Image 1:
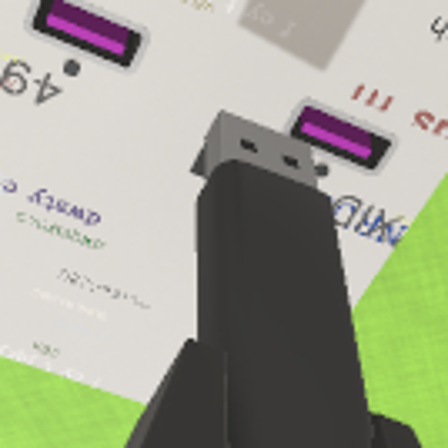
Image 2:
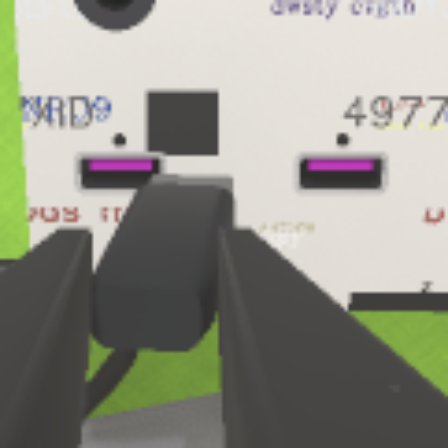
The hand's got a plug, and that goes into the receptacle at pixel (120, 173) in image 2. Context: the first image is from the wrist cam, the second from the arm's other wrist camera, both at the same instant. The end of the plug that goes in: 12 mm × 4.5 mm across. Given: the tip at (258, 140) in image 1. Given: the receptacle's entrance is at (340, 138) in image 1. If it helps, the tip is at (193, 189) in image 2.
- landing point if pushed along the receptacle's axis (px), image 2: (194, 171)
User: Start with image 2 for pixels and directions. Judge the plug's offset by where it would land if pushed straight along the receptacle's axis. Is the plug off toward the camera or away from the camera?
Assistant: toward the camera
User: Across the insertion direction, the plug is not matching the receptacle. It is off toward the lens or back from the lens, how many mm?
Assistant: Toward the lens, 2.5 mm.
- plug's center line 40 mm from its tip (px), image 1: (282, 393)
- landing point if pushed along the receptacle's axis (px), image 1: (257, 105)
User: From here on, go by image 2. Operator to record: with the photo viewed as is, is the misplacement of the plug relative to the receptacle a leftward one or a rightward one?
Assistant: Rightward
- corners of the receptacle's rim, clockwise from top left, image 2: (79, 157), (160, 157), (161, 188), (81, 188)
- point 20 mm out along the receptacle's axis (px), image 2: (108, 215)
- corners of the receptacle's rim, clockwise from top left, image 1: (305, 103), (393, 141), (373, 171), (287, 135)
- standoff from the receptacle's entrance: 8.8 mm
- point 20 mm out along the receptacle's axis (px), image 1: (352, 228)
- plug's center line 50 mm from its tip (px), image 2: (145, 317)
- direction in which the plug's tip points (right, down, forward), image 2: [0.12, -0.36, 0.93]
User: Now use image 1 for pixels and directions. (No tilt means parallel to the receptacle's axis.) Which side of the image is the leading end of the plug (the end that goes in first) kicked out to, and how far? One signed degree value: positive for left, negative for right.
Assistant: 2.5°
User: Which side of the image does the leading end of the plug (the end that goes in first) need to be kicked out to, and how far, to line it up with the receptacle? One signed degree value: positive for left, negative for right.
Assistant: -2.5°
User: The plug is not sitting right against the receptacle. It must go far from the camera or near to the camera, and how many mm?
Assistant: Far from the camera, by 5.7 mm.
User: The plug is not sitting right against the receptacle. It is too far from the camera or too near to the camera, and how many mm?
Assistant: Too near to the camera, by 5.7 mm.
